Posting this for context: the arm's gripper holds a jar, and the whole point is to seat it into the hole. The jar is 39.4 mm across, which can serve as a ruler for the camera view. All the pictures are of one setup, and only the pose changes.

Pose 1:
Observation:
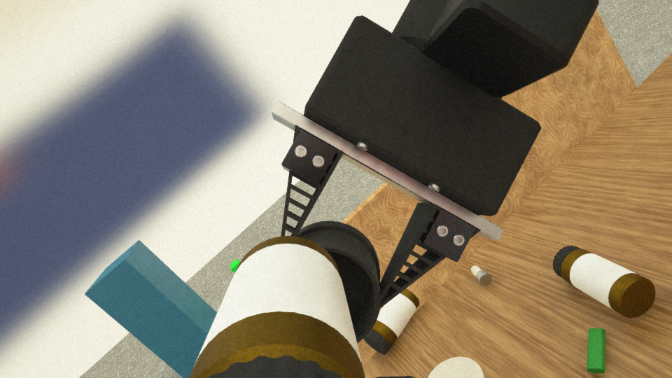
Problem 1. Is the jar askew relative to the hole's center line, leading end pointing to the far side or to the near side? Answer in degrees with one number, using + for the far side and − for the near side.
2
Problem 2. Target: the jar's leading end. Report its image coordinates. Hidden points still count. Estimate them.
(288, 285)
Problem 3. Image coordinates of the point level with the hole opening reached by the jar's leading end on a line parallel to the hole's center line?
(292, 276)

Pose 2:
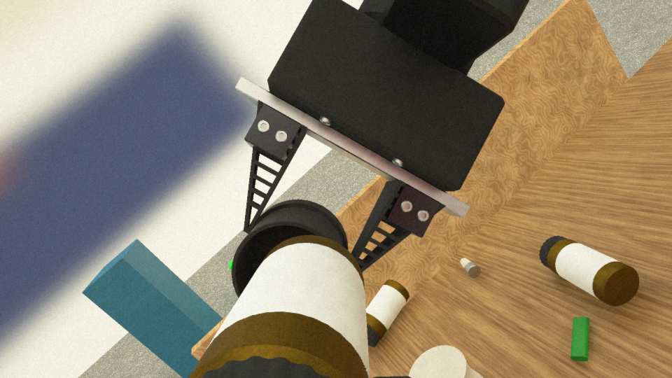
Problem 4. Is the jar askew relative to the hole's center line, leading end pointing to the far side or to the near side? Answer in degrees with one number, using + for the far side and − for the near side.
0
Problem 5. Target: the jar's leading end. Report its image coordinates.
(310, 285)
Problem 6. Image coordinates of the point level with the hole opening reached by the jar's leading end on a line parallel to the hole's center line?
(313, 274)

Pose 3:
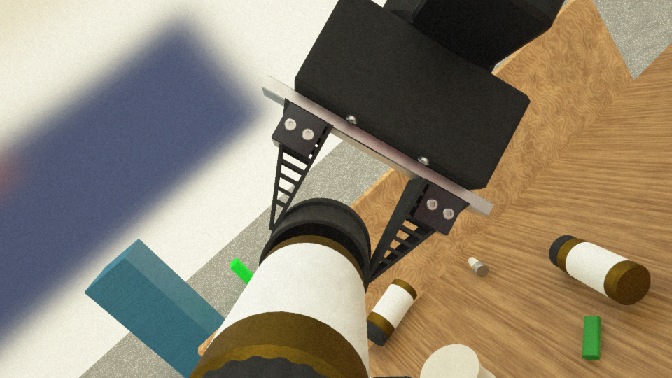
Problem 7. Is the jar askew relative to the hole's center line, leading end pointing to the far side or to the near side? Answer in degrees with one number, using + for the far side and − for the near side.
0
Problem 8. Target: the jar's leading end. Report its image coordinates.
(310, 285)
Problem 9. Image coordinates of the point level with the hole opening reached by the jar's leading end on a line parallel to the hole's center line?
(313, 273)

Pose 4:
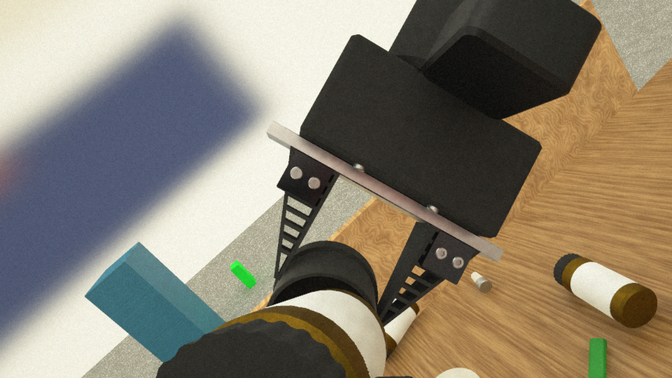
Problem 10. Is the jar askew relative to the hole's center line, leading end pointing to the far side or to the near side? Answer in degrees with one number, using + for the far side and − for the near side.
19
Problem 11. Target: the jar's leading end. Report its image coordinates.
(333, 343)
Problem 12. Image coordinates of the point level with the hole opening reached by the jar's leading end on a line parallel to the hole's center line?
(334, 331)

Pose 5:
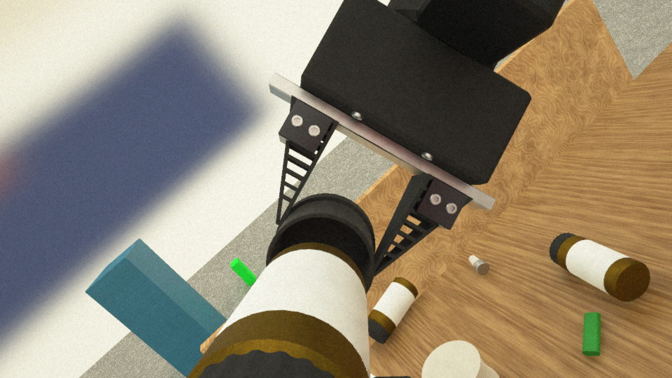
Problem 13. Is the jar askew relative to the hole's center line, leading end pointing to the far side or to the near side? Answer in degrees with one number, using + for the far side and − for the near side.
3
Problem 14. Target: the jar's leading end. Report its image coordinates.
(313, 292)
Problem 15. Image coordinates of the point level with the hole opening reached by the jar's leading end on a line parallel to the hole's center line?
(316, 276)

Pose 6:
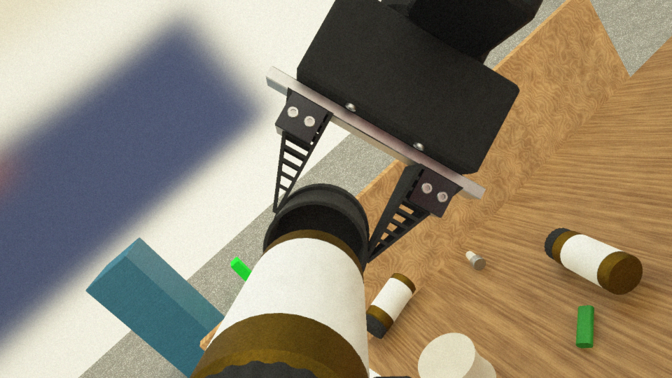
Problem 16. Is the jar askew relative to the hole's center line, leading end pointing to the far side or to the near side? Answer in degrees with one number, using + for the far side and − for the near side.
-2
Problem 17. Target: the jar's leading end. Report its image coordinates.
(310, 279)
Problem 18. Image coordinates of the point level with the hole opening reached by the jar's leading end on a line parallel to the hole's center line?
(315, 258)

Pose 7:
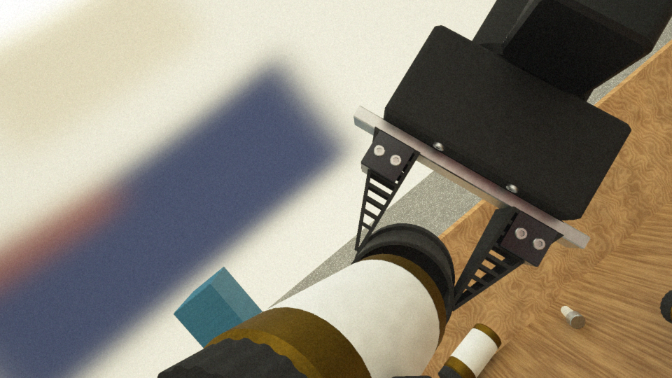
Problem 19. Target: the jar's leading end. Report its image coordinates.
(391, 308)
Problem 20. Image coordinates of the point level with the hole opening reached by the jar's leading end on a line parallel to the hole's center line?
(396, 289)

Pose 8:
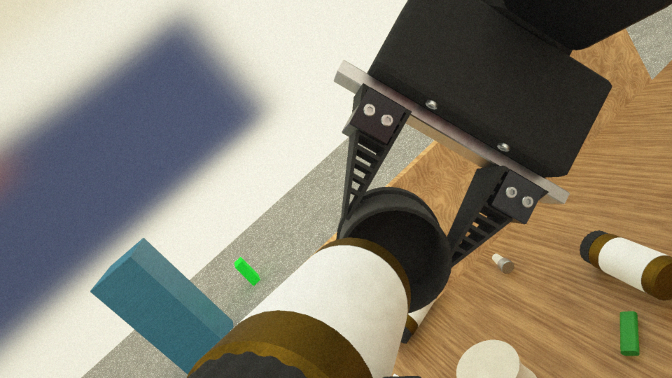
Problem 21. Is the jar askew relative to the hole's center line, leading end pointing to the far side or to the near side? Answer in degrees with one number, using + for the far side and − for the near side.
2
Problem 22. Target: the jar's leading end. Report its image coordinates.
(356, 288)
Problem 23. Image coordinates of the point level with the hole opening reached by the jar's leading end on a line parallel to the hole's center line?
(356, 276)
